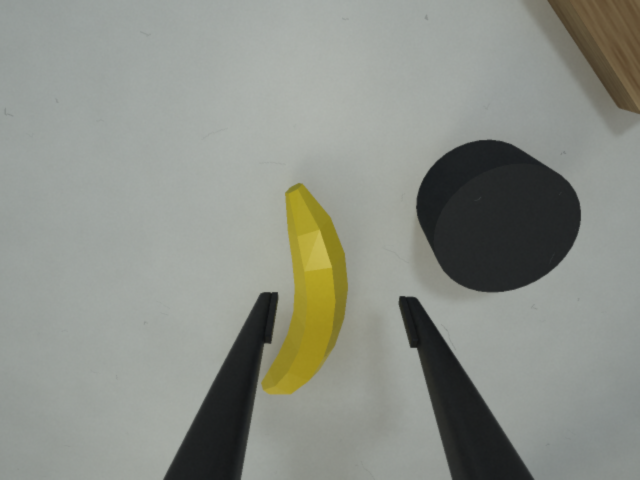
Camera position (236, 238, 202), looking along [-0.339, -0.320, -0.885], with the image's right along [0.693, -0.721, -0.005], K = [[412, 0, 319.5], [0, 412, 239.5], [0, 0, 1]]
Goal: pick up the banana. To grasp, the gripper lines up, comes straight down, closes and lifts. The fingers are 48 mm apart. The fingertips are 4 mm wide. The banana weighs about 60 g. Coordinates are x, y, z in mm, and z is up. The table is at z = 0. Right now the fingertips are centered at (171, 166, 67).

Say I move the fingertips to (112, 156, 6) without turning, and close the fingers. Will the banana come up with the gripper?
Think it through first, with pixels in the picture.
Open fingertips: (234, 303) and (316, 306)
Their height above the table: 6 mm
Way in: a finger hits the banana at (317, 329).
Answer: No.
